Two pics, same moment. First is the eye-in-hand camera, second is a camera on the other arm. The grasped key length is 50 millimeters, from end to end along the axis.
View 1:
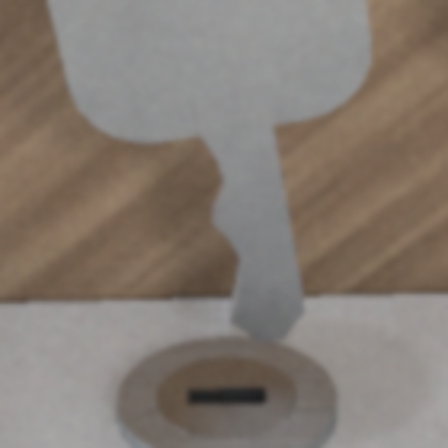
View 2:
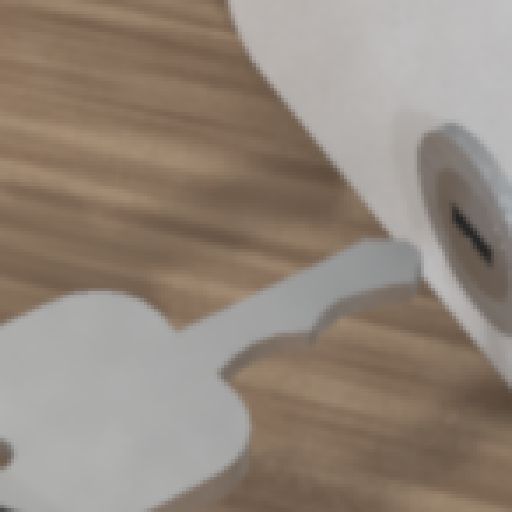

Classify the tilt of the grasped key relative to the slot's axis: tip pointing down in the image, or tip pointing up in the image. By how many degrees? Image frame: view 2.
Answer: 1.9 degrees up
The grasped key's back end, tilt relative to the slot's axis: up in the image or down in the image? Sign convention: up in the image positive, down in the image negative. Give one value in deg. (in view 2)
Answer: -1.9
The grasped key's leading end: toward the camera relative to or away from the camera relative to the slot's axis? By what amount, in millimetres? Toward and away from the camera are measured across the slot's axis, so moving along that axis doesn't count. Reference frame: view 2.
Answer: 6.3 mm away
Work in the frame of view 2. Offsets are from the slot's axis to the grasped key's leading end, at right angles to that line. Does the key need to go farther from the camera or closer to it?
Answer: Closer to the camera, by 6.3 mm.
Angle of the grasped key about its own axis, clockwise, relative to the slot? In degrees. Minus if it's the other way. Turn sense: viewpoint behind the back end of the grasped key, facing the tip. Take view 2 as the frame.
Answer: -0.6
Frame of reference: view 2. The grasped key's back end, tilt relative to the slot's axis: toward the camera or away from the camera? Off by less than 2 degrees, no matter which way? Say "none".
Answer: Toward
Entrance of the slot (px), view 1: (226,396)
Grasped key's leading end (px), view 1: (271,333)
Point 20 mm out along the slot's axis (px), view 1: (222,206)
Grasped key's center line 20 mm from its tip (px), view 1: (238,158)
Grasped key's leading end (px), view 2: (415,257)
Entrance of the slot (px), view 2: (472,235)
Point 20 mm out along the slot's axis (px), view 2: (275,324)
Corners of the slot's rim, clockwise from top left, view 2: (451,200), (492,249), (493,270), (452,220)
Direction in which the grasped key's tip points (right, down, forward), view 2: [0.78, -0.37, 0.50]
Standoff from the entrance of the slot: 3.8 mm
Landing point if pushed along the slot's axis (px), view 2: (451,240)
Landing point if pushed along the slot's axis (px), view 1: (271,367)
